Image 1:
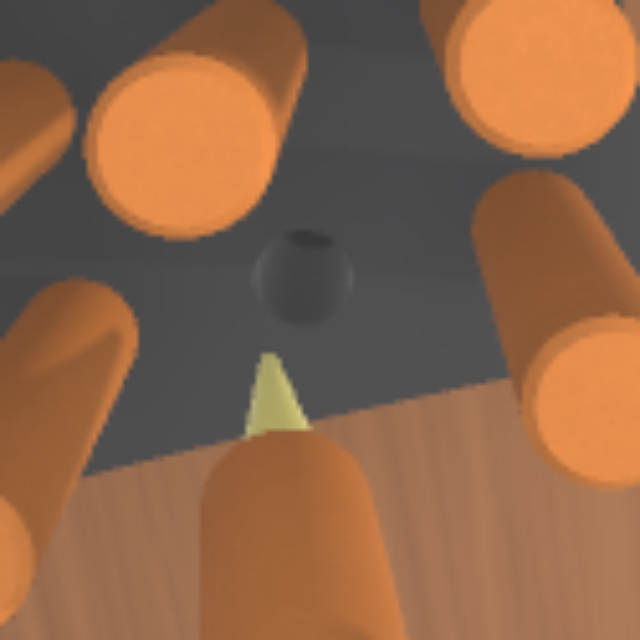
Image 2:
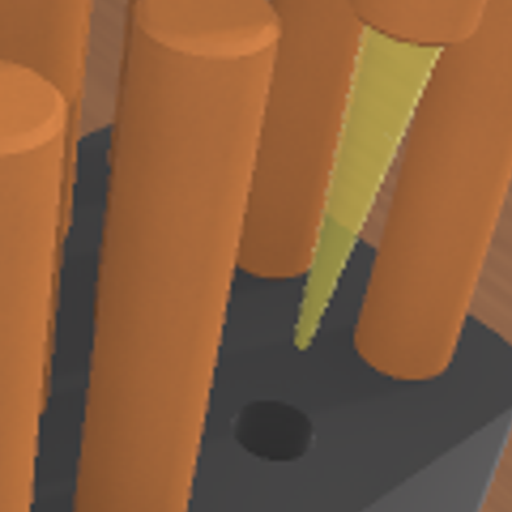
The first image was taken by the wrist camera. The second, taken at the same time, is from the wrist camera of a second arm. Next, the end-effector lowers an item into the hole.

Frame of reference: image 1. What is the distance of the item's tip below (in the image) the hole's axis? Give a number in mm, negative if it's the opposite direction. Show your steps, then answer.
Tip at (268, 360), hole at (303, 278)
Gap along the axis ≈ 20.2 mm
Pushed straight in, it lands at (278, 315)
Its miss has a component of 36.1 px down in the image
Scale that way ≈ 8.6 px/mm
Offset = 36.1 / 8.6 = 4.2 mm
Final answer: 4.2
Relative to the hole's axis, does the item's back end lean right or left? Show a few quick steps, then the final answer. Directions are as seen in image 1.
Tip at (268, 360)
50 mm back along its center line: (288, 528)
If it were straight, that would be at (235, 526)
The difference has a component of 52.2 px right
At about 13.07 px/mm, that's 52.2 / 13.07 = 4.0 mm
Its back end leans asin(4.0 / 50) = 5° that way, so its tip points left
Final answer: Right
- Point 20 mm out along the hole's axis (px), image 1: (296, 319)
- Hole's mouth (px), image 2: (273, 430)
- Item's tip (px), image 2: (300, 344)
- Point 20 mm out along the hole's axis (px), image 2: (300, 317)
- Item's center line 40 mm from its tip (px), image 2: (395, 57)
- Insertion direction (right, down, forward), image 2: [-0.08, 0.73, 0.68]
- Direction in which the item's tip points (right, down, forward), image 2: [-0.16, 0.75, 0.65]
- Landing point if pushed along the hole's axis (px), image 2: (272, 458)
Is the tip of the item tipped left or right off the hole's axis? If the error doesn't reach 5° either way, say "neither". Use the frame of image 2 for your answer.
neither
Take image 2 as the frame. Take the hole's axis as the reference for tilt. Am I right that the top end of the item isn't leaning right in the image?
No
